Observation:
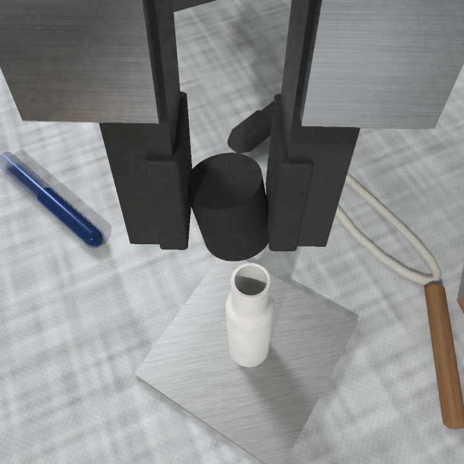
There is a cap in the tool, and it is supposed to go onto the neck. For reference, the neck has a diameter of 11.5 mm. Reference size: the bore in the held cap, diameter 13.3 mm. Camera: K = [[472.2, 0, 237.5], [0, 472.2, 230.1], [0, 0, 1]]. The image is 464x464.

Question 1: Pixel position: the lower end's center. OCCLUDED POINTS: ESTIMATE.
[238, 233]
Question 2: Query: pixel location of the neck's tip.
[250, 280]
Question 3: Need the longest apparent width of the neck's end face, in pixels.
40
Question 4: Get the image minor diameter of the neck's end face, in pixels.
36
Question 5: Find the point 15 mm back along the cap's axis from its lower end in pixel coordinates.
[227, 194]
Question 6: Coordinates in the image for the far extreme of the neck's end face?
[250, 262]
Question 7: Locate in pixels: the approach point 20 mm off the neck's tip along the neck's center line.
[251, 246]
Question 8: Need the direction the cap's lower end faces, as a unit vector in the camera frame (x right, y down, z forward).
[0.17, 0.62, 0.77]
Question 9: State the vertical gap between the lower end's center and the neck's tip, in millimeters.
17.4
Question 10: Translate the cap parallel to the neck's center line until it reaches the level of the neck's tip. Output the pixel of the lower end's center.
[238, 264]
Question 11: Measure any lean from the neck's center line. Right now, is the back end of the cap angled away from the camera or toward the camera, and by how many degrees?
Away from the camera, 7 degrees
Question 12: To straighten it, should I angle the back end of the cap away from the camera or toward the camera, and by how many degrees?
Toward the camera, 7 degrees
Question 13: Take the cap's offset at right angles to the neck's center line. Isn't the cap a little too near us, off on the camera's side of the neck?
No
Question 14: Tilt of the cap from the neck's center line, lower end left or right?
Right
